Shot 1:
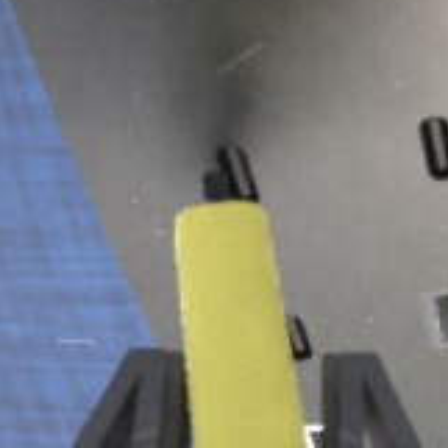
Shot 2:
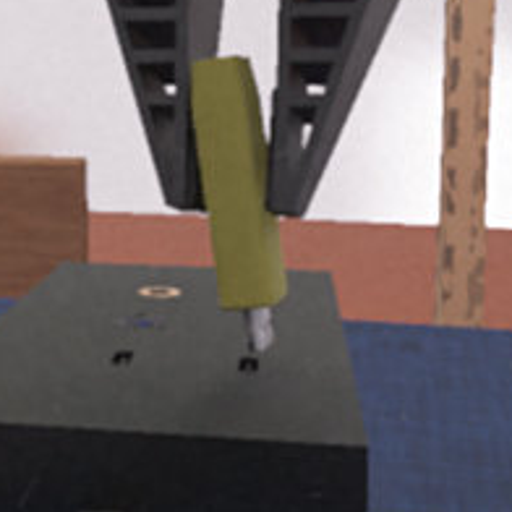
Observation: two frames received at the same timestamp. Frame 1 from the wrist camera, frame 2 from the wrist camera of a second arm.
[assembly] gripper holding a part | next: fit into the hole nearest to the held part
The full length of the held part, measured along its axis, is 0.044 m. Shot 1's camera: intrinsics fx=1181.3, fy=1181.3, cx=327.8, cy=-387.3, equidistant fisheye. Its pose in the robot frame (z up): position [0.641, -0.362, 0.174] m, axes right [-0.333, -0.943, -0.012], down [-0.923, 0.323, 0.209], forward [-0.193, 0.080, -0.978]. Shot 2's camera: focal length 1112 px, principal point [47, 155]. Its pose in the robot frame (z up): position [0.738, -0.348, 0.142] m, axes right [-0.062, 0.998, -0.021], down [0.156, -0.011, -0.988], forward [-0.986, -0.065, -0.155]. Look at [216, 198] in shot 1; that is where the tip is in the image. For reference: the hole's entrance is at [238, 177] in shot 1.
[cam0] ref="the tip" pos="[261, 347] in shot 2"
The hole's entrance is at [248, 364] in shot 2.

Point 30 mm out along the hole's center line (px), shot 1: [217, 428]
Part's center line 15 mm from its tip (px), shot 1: [231, 317]
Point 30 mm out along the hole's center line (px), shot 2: [250, 168]
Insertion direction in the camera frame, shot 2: [0.00, 1.00, 0.08]
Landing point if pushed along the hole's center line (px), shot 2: [261, 364]
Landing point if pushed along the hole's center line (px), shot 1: [218, 179]
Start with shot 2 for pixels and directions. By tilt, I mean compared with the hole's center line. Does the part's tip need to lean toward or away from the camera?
It needs to lean away from the camera.
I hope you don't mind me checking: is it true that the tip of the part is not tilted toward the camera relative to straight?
No
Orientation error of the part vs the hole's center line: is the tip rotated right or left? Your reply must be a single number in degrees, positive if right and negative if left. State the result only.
8
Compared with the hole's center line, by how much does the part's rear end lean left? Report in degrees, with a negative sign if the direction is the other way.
8
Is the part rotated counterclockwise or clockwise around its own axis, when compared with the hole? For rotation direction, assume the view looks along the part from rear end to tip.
Clockwise
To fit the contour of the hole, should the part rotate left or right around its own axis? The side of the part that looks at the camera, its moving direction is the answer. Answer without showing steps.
Right
